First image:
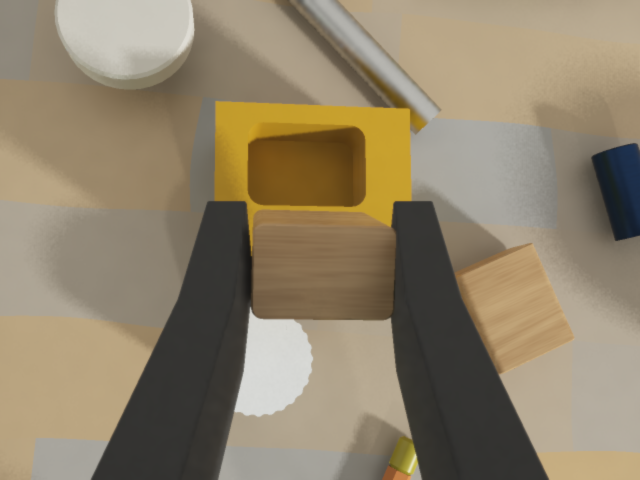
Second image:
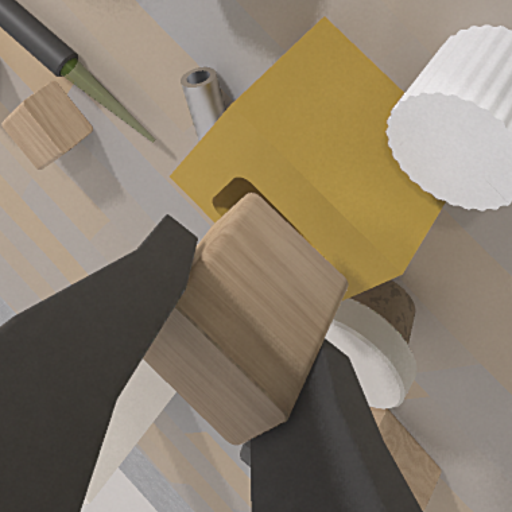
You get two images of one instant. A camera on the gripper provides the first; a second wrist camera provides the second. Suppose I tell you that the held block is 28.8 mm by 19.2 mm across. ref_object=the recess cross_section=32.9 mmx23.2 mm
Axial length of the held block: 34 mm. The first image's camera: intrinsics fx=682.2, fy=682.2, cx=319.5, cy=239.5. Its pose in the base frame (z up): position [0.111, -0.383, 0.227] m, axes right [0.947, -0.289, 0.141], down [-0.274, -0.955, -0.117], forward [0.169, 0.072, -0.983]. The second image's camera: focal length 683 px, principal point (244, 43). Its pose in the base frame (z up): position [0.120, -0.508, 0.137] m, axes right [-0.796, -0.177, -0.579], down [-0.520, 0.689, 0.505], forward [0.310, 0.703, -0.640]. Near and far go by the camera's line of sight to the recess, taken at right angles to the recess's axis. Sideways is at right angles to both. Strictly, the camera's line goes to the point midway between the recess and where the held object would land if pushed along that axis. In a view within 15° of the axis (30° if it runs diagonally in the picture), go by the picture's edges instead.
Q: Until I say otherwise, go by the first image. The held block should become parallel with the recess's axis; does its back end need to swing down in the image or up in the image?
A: up
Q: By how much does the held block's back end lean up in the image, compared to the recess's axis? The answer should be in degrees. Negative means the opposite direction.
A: -14
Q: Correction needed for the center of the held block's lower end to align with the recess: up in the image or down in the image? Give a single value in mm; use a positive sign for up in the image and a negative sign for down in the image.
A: 25.3
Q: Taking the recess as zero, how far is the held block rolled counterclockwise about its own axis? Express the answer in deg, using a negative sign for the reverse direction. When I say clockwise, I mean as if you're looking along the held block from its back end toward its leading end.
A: -1
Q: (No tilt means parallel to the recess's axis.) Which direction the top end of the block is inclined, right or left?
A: It is inclined to the left.
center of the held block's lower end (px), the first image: (310, 249)
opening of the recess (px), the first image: (307, 164)
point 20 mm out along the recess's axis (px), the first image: (317, 146)
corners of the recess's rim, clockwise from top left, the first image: (248, 121), (365, 125), (366, 207), (247, 204)
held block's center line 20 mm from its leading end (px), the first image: (318, 262)
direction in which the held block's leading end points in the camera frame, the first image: [-0.09, -0.13, 0.99]
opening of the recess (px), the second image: (267, 232)
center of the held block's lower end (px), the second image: (277, 255)
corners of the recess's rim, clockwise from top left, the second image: (207, 202), (240, 172), (334, 266), (292, 288)
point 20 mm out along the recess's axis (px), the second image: (221, 288)
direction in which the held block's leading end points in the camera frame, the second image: [0.43, -0.40, 0.81]
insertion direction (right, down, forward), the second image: [0.58, -0.50, 0.64]
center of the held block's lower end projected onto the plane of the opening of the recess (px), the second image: (317, 204)
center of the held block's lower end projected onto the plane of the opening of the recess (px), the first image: (302, 255)
